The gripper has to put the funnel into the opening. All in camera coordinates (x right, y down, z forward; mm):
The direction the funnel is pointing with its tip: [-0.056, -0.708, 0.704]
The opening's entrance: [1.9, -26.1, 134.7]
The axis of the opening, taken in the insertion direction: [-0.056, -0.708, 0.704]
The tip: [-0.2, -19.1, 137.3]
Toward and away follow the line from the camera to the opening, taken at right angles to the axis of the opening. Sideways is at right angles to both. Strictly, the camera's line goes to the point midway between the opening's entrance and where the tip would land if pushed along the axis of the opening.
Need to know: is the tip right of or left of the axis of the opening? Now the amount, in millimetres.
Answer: 3 mm left

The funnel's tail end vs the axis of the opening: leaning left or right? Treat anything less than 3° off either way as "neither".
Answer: neither

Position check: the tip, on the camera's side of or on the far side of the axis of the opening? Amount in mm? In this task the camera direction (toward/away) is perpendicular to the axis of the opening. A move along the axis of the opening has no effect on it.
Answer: 7 mm to the far side
